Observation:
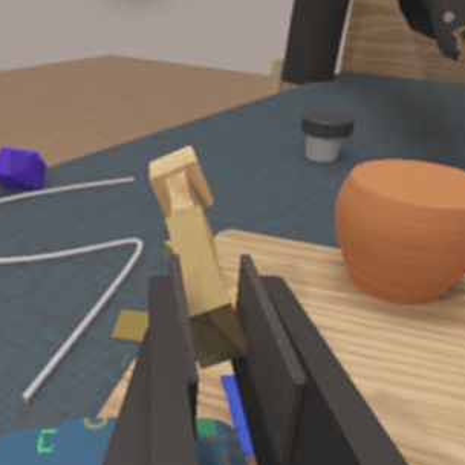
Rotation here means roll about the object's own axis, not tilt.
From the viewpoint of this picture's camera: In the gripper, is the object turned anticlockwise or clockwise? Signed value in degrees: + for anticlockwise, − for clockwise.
24
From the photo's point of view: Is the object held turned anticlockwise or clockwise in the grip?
anticlockwise
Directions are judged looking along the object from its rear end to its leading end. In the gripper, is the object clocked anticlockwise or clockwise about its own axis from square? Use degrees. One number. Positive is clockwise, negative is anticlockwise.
-24
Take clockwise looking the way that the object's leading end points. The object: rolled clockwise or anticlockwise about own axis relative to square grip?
anticlockwise
